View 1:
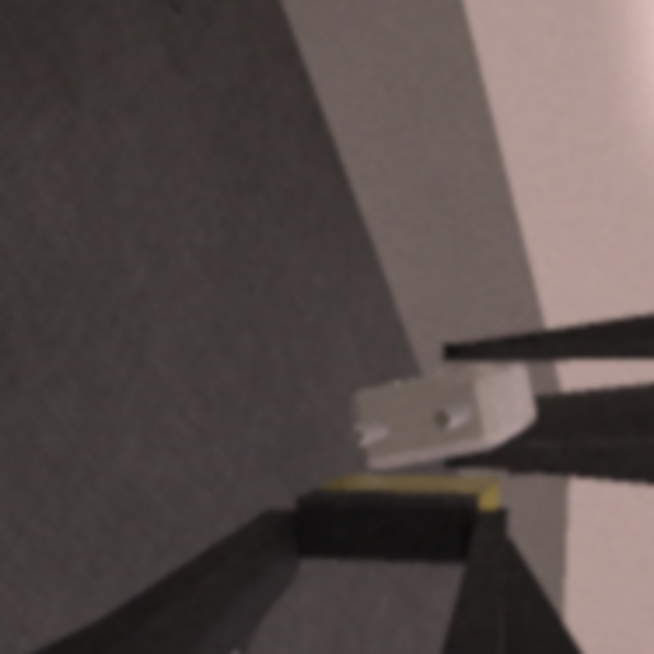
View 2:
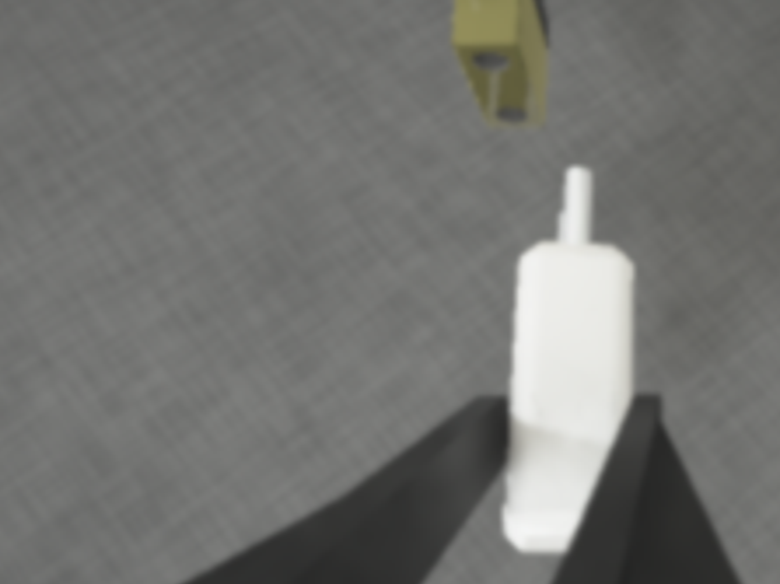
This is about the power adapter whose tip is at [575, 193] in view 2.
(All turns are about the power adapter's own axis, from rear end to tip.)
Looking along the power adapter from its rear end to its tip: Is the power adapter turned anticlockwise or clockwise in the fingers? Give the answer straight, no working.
Clockwise
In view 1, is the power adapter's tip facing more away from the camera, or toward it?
Toward
